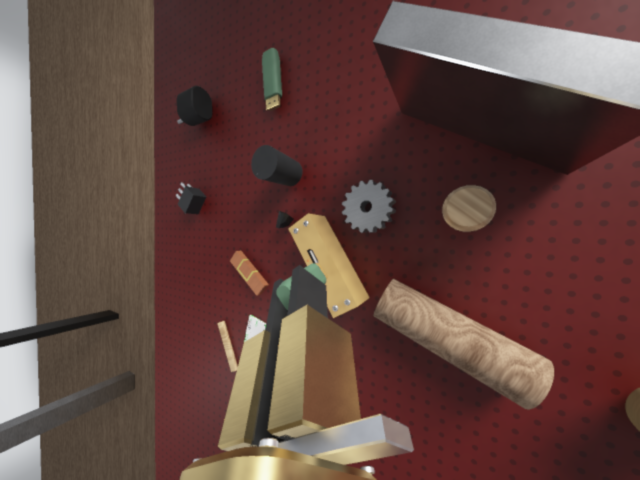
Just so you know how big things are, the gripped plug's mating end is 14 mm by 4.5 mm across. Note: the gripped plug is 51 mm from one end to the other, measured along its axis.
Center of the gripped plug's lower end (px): (321, 271)
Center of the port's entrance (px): (313, 257)
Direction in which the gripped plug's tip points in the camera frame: [0.38, -0.19, 0.90]
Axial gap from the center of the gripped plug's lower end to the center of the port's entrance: 4.5 mm
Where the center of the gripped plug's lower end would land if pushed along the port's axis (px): (324, 270)
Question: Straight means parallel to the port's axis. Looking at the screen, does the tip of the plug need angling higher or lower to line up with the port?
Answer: Lower
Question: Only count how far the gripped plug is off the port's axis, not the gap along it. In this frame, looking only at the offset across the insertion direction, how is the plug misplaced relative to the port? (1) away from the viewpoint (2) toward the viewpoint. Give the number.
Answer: 2
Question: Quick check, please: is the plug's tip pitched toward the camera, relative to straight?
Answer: No
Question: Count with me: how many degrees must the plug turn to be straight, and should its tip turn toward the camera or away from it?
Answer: 4.1 degrees, toward the camera.
